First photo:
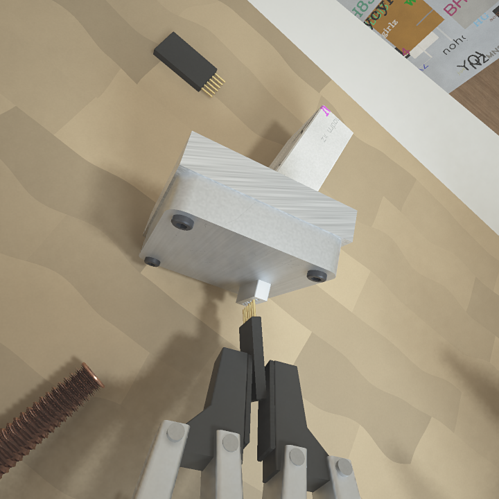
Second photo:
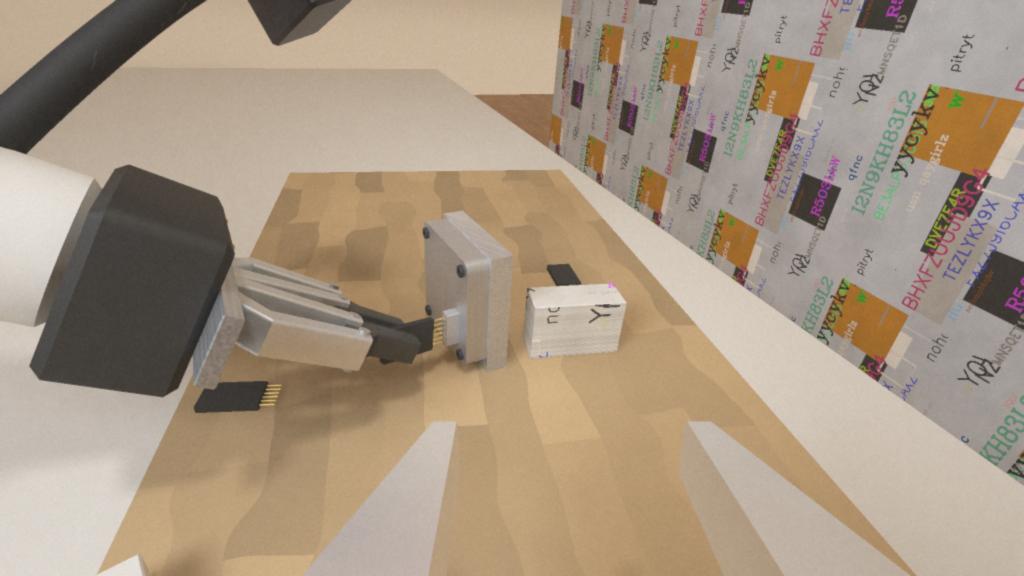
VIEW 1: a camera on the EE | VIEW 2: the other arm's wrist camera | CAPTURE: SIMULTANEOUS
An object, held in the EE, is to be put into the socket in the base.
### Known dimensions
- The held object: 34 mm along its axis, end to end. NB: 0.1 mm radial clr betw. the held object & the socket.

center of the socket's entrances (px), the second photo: (444, 328)
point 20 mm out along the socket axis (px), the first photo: (237, 354)
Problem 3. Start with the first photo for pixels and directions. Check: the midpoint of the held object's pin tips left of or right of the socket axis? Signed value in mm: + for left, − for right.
0.5
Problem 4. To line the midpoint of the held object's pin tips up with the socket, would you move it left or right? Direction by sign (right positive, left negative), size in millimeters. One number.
0.5
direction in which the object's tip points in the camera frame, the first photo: [-0.05, -0.91, 0.41]
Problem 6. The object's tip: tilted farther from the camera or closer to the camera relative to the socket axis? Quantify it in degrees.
farther, 4 degrees
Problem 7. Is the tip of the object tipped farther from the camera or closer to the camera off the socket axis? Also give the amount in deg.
farther, 4 degrees
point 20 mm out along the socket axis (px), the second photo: (405, 339)
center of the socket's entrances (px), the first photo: (250, 302)
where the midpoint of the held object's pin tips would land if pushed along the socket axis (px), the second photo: (444, 329)
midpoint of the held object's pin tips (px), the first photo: (248, 304)
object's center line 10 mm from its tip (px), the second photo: (425, 335)
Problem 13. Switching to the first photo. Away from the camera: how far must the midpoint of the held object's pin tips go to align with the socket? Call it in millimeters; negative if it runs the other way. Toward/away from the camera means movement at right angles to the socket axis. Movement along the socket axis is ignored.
-0.6
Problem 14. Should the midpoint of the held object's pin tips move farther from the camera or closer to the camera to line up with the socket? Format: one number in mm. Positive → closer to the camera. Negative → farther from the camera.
0.6
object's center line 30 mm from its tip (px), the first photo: (253, 388)
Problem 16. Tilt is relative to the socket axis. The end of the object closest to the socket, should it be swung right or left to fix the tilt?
It should be swung right.
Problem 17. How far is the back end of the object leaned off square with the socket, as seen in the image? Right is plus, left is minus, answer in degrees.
17°
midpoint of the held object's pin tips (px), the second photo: (442, 330)
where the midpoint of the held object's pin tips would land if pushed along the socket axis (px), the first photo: (249, 302)
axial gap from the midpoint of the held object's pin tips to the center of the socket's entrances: 1.1 mm
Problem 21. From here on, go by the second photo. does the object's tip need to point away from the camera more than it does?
no
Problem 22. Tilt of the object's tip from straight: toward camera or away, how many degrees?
Away, 17°
